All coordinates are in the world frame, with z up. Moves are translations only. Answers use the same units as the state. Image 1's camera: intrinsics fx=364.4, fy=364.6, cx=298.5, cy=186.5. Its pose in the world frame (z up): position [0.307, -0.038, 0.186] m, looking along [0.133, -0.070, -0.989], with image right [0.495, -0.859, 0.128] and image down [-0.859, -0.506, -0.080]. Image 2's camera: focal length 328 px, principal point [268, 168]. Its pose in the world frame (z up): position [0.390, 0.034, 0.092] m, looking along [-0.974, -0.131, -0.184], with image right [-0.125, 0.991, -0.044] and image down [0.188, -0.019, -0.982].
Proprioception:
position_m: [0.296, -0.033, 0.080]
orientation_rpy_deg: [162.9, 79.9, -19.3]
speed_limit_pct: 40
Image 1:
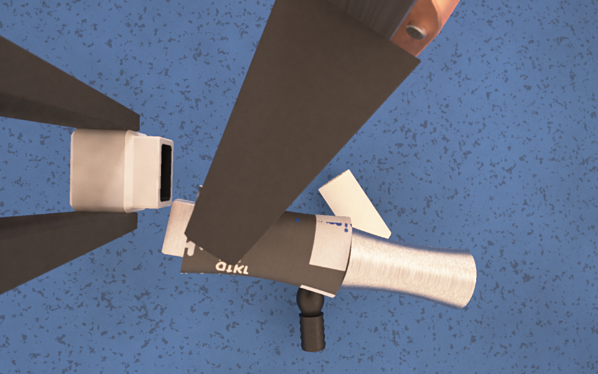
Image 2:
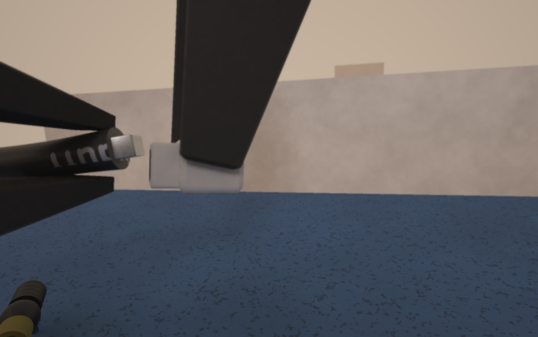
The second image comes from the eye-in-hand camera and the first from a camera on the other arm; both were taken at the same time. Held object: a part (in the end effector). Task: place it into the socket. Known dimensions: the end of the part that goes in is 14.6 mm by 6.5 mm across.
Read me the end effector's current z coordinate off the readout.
0.080 m
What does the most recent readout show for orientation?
[162.9, 79.9, -19.3]
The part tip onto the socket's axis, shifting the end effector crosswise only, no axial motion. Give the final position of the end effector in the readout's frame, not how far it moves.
[0.309, -0.027, 0.076]
